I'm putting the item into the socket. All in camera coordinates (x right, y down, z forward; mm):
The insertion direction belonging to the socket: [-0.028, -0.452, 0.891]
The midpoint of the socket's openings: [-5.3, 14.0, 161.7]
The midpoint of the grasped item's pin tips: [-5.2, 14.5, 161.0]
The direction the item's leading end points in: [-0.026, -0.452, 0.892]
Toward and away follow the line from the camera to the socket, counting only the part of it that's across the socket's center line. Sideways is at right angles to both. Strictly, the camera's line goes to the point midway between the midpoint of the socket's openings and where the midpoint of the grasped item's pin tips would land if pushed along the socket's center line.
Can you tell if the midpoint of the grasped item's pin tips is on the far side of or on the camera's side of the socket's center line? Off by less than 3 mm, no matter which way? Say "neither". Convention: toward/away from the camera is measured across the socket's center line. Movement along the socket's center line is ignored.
neither
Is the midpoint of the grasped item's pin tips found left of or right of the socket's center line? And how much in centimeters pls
right, 0.01 cm
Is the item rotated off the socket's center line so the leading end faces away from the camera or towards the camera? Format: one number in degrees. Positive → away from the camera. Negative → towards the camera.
0
